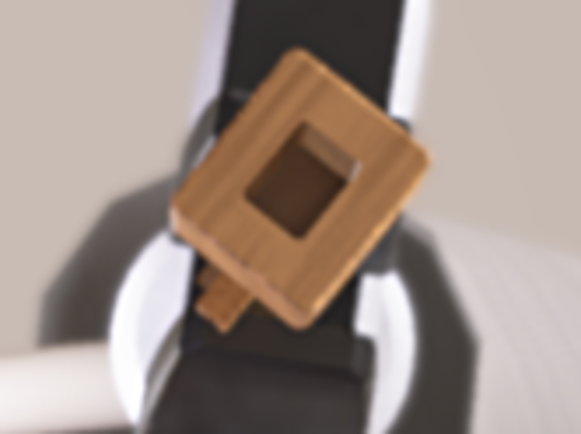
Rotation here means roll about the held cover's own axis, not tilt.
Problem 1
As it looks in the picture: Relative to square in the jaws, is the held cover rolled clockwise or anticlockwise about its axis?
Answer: Clockwise

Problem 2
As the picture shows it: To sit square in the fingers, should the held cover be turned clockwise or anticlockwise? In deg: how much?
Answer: Anticlockwise, 30°

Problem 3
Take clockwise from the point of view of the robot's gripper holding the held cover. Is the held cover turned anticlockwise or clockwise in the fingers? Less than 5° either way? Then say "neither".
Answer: Anticlockwise

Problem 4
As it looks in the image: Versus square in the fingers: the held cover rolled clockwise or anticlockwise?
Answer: Clockwise
